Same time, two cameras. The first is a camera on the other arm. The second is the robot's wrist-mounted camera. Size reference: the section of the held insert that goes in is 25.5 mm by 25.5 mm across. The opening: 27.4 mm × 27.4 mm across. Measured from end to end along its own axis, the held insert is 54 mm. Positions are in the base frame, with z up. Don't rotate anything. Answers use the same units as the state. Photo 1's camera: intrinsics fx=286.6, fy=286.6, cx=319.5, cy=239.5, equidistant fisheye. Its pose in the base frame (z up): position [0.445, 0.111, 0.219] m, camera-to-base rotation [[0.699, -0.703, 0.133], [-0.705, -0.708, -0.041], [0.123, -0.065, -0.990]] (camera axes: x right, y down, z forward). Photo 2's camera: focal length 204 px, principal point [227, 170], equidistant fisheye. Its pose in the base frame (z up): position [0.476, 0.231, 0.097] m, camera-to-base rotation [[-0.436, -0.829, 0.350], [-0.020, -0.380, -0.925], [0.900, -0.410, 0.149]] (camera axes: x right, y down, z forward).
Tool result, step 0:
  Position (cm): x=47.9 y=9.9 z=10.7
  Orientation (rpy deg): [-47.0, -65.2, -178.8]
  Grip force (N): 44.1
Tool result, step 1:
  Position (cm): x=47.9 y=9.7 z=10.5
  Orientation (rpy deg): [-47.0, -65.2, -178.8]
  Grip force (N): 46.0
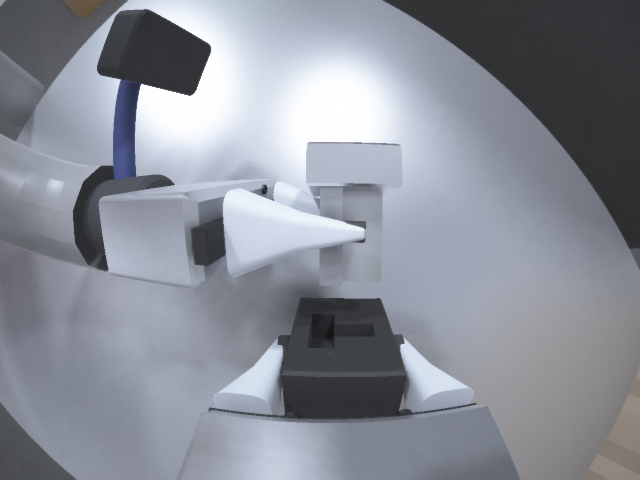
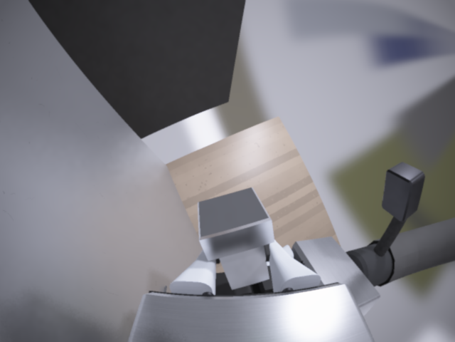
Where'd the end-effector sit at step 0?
x=47.9 y=9.9 z=10.7
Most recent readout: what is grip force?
46.0 N
